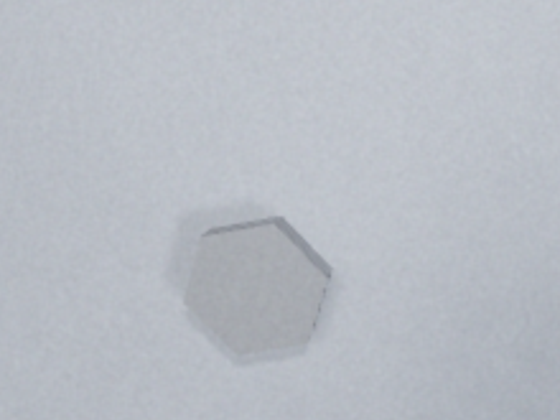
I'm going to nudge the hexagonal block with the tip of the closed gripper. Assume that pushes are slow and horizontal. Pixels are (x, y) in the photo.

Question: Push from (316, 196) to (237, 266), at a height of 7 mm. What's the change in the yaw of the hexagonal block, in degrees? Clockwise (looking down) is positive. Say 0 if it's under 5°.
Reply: -36
